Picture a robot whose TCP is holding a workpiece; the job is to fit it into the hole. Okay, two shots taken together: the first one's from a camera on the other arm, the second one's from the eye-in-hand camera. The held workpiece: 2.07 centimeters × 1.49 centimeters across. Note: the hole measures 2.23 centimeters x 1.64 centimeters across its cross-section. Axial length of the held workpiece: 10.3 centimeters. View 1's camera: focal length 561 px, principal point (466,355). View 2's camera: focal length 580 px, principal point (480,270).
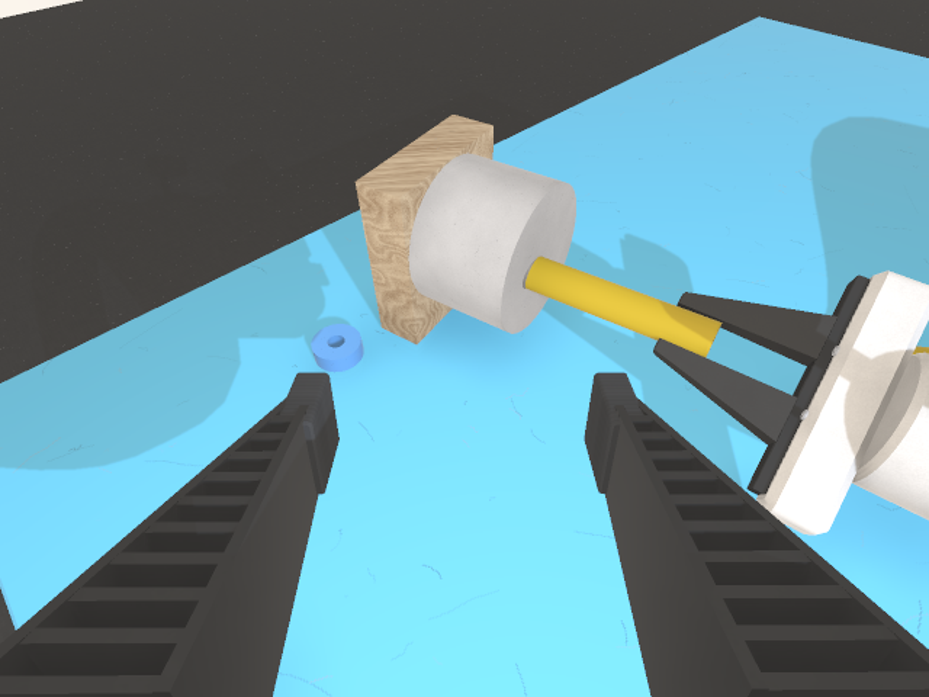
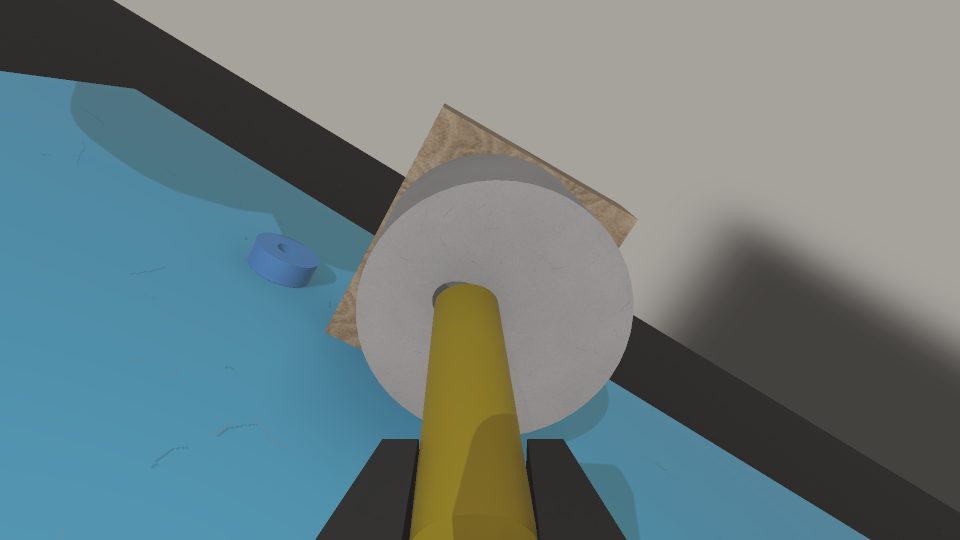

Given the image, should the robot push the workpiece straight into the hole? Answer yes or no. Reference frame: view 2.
No. Roll the workpiece 29.5 deg clockwise, as seen from its rear end. Shift the workpiece 0.6 mm to the left and 1.0 mm further from the camera. Then slide it straight in.

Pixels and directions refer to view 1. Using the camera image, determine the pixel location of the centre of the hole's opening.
(531,273)

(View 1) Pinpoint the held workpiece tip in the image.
(533,272)

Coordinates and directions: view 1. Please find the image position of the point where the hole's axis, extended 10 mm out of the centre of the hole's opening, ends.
(547,279)

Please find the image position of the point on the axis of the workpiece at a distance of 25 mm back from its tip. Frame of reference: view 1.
(573,287)

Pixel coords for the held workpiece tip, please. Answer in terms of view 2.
(466,305)

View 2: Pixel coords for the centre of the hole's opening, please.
(464,307)

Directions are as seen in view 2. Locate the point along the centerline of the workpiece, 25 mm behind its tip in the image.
(467,338)

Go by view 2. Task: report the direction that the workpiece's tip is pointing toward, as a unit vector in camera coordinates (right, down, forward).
[-0.03, -0.32, 0.95]

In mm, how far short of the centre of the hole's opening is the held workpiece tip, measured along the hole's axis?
1.1 mm

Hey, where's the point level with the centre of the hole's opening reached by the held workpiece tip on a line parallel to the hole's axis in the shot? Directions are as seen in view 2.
(466,304)

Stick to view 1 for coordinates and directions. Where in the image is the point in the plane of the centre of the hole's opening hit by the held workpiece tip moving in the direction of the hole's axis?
(532,271)
